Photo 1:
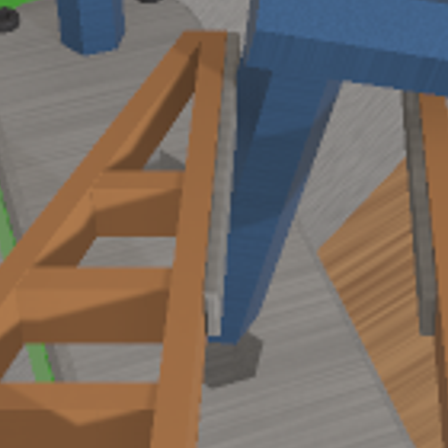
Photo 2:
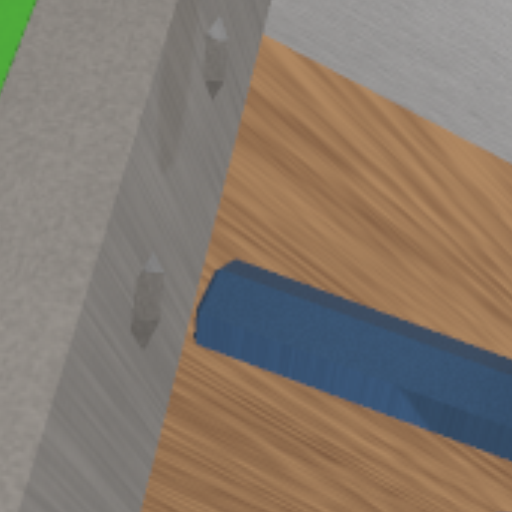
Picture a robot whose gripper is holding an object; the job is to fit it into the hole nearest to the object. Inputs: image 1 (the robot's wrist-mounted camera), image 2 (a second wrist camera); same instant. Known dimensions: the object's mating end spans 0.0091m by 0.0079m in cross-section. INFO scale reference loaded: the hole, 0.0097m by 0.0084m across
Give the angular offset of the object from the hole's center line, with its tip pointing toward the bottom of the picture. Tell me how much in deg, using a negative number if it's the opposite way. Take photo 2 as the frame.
-15

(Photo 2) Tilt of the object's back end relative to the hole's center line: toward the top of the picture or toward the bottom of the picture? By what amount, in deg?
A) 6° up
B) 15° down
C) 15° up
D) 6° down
B
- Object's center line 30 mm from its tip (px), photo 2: (492, 402)
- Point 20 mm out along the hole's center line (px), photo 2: (346, 315)

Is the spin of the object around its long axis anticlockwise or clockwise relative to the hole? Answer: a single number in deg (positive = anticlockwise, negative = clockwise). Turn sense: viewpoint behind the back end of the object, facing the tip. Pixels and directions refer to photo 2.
-21

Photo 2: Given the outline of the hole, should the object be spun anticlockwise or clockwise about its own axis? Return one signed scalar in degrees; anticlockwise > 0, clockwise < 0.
21
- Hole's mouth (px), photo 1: (221, 353)
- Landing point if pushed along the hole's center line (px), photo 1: (217, 350)
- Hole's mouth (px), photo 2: (148, 301)
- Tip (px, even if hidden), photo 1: (215, 311)
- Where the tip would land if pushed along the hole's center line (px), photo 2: (149, 294)
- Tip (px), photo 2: (211, 298)
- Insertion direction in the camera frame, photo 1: [-0.02, 0.80, 0.60]
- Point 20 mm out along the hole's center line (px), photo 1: (217, 223)
